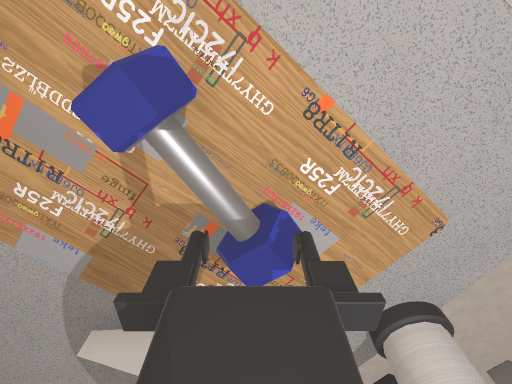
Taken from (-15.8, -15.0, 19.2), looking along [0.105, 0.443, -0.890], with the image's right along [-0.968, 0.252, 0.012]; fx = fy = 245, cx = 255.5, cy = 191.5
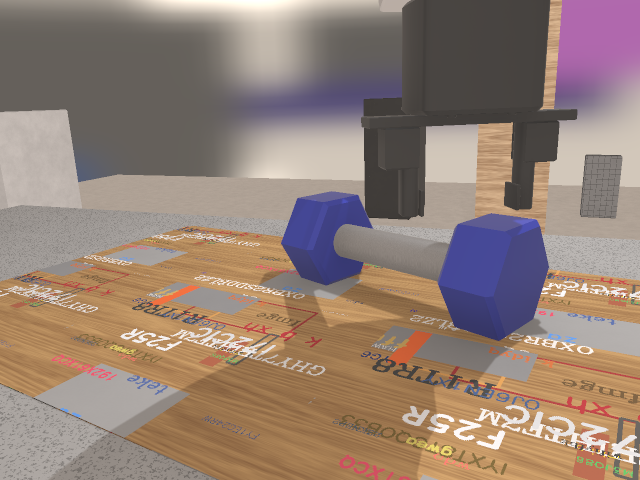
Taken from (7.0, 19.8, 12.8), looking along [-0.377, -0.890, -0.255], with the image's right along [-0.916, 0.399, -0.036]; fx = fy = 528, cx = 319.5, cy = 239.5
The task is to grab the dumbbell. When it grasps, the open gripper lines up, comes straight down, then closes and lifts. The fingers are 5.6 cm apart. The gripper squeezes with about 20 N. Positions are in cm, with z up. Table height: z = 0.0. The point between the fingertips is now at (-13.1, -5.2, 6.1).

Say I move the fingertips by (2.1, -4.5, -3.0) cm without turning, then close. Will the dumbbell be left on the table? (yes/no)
yes

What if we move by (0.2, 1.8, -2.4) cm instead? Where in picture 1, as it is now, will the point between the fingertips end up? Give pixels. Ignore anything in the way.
(254, 239)

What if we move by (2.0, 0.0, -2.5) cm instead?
(226, 224)

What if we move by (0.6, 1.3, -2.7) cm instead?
(249, 233)

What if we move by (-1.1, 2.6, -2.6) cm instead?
(273, 240)

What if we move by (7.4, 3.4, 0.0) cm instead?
(168, 294)

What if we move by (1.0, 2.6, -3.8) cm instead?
(248, 237)

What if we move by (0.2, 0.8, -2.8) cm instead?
(251, 225)
